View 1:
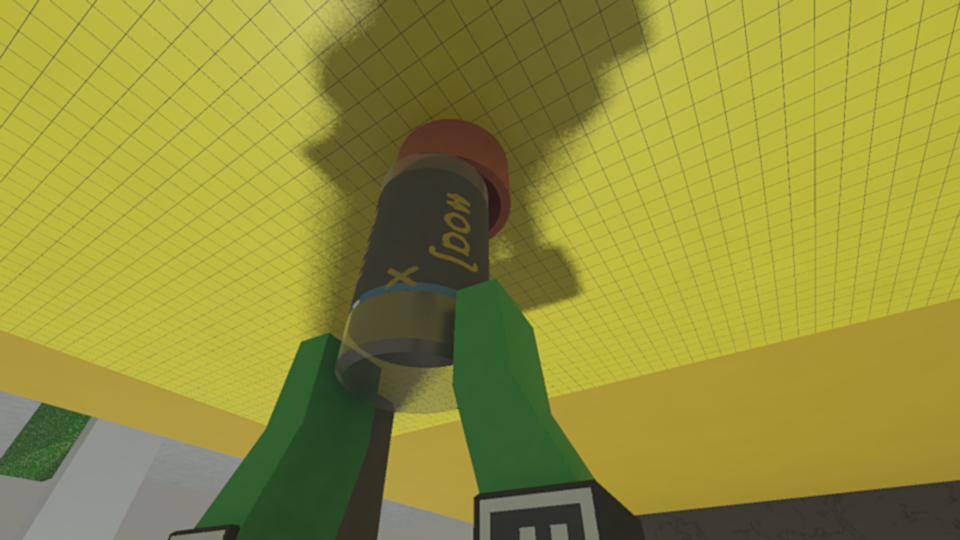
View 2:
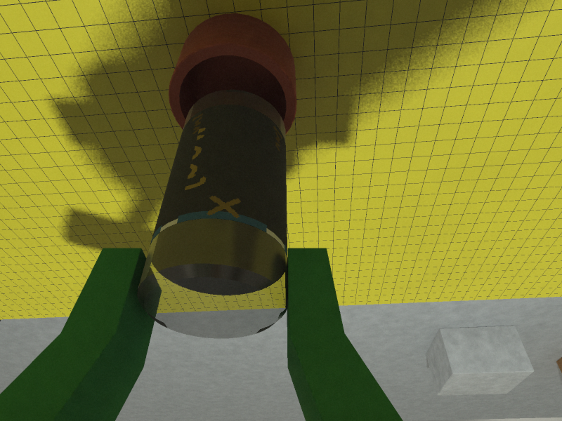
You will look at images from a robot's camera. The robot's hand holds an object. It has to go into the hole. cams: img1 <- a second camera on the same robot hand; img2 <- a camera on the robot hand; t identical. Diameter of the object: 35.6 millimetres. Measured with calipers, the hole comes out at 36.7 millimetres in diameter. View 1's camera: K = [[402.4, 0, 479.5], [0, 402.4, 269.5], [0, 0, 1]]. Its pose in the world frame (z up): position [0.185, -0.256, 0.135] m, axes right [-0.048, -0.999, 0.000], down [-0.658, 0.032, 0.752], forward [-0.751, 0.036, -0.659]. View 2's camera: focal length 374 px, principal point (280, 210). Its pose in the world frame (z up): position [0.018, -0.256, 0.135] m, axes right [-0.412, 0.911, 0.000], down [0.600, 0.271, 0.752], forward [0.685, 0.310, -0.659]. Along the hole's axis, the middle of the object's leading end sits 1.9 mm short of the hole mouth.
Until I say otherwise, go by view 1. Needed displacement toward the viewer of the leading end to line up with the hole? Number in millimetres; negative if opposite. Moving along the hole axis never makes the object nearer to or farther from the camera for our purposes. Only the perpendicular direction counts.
-7.0
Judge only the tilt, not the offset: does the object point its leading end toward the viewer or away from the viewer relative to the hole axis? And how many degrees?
0°
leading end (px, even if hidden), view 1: (435, 193)
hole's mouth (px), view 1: (450, 207)
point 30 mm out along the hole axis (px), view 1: (445, 270)
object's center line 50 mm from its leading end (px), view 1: (421, 314)
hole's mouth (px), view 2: (233, 106)
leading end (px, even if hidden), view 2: (236, 130)
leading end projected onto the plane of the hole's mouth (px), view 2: (236, 127)
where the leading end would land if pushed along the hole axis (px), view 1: (436, 190)
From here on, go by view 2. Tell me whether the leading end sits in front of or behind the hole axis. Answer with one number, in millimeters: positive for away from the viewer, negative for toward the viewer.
8.6
